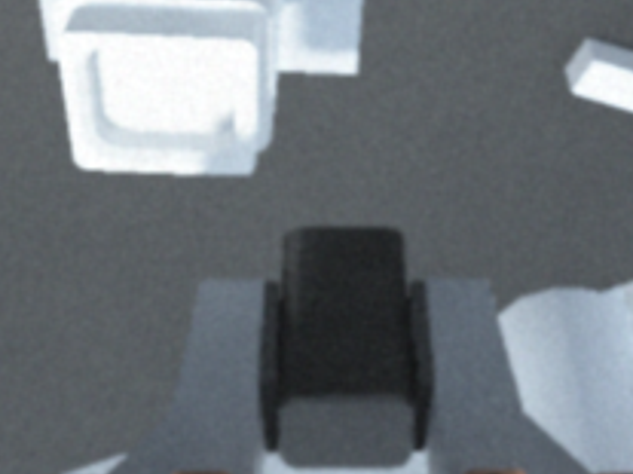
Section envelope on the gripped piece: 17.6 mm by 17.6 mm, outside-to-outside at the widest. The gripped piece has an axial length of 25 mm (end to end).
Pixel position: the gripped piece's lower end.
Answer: (343, 261)
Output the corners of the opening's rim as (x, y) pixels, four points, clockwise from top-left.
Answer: (80, 49), (233, 56), (234, 161), (94, 155)
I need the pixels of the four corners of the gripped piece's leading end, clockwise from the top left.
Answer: (286, 227), (401, 226), (396, 294), (289, 294)
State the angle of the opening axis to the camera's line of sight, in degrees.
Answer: 46.5°
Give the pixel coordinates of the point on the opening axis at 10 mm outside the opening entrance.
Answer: (148, 163)
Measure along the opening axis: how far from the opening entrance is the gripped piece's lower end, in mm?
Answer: 7 mm
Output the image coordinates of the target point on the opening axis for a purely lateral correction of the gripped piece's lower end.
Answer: (152, 144)
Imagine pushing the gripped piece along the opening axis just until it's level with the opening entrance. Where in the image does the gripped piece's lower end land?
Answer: (343, 224)
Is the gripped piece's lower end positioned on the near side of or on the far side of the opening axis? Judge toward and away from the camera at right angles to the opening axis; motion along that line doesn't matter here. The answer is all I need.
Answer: far side
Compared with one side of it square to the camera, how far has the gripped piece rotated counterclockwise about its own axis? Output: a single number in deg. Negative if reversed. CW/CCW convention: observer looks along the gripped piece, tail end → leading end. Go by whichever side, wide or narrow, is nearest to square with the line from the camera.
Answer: -1.1
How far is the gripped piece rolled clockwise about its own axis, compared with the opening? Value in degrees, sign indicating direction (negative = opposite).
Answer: -2.7
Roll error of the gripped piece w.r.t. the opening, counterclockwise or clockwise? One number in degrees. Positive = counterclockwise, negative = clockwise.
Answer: +2.7
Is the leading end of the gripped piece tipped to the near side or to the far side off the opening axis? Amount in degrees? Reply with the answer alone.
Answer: near side, 1.0°
